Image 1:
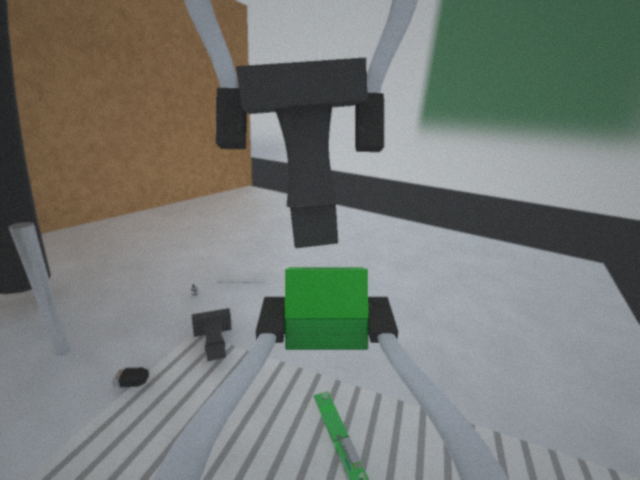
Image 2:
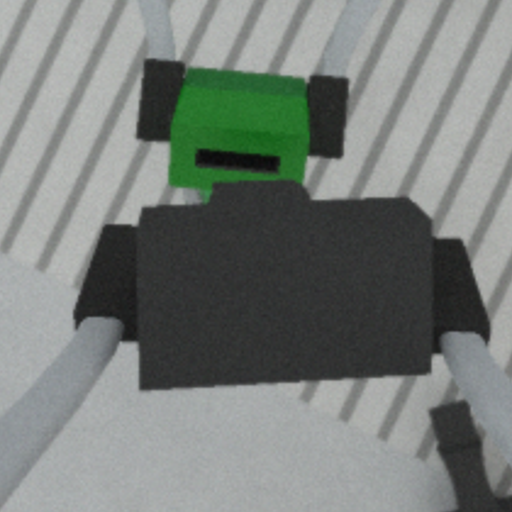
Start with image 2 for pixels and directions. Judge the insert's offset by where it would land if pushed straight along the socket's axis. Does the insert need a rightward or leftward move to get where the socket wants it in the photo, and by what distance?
Leftward, 4 mm
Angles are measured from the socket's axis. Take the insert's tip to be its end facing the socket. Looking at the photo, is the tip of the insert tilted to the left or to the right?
To the left.
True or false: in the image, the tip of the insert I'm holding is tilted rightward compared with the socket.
False
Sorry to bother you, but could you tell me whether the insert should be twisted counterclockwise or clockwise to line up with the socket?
Clockwise
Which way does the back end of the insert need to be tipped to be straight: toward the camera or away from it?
The back end needs to be tipped away from the camera.
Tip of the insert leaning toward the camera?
No
